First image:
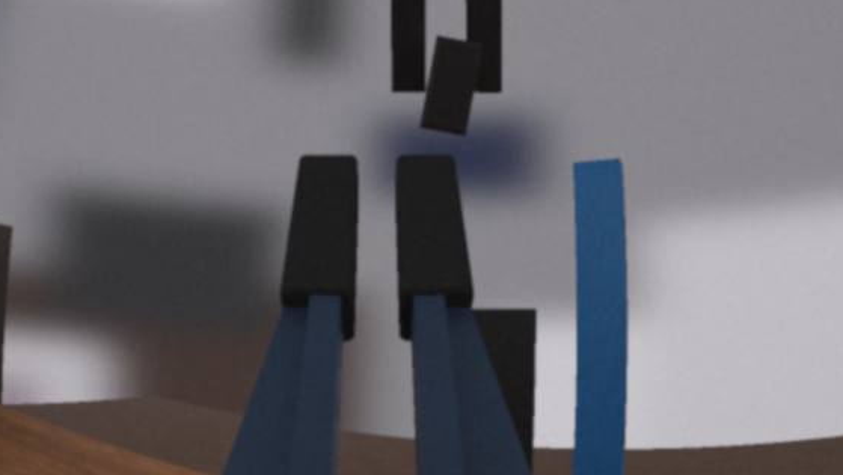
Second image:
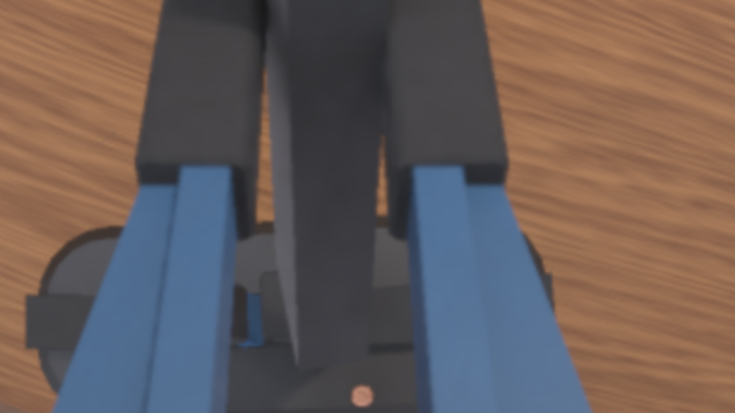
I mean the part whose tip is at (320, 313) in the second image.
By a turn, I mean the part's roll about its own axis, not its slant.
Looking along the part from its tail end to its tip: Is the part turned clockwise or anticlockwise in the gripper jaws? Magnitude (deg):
11° anticlockwise

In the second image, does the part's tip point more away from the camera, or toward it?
away

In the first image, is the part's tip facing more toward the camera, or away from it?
toward
